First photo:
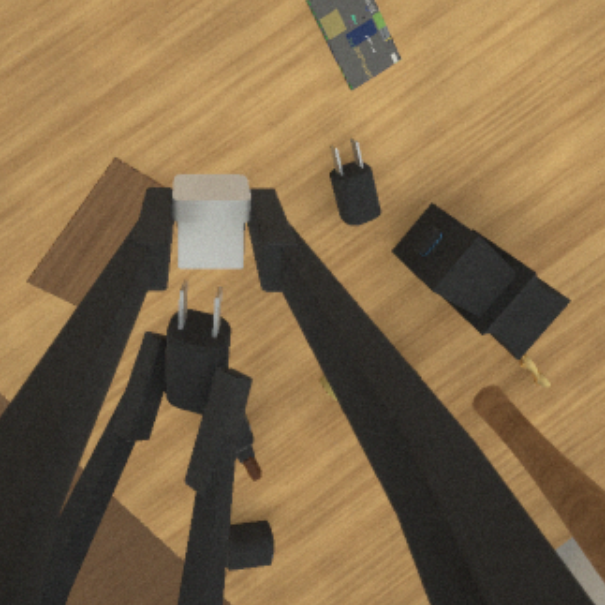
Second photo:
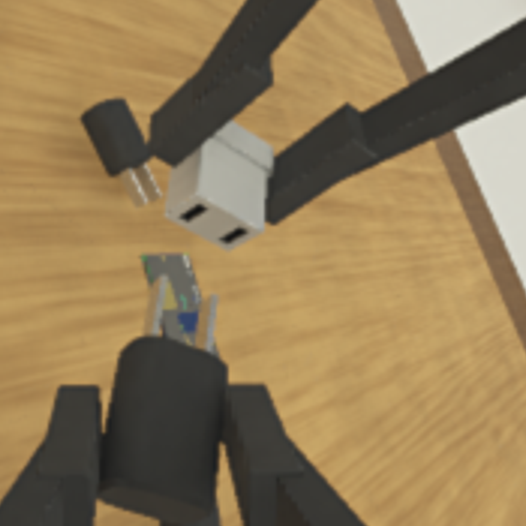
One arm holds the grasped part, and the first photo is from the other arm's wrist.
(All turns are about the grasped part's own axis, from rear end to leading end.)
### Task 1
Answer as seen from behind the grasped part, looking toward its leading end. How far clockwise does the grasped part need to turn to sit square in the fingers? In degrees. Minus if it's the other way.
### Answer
-23
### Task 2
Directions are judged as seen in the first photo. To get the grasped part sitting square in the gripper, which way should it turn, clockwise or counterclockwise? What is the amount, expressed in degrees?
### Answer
23° clockwise
